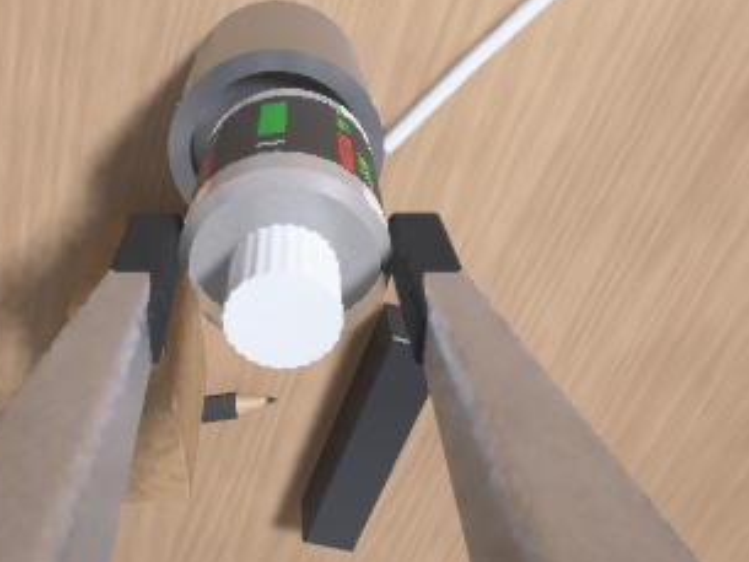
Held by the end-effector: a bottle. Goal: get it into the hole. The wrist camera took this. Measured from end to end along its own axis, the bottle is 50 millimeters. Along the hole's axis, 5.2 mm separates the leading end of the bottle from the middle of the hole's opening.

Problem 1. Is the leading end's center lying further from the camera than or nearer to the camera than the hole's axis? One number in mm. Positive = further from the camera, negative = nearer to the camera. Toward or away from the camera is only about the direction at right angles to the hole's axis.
-0.3

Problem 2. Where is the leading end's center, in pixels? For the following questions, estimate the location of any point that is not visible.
(288, 162)

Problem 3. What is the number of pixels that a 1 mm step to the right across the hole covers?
4.8

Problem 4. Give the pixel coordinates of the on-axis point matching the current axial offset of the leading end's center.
(276, 164)

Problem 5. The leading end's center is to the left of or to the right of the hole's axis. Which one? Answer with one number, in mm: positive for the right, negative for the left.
2.5

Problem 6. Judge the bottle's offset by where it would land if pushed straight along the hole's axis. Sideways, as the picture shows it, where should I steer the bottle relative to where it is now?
Further left

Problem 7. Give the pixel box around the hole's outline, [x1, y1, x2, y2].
[190, 71, 363, 228]

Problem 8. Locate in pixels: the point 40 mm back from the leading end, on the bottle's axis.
(284, 279)

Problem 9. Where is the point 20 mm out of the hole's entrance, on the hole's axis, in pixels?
(276, 198)

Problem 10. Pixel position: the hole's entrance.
(276, 153)

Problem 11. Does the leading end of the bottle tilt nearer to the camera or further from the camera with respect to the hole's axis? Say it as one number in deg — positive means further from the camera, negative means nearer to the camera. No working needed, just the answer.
-1

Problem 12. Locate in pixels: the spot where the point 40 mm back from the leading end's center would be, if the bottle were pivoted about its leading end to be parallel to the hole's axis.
(292, 275)

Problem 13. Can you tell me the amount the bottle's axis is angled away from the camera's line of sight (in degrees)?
26 degrees
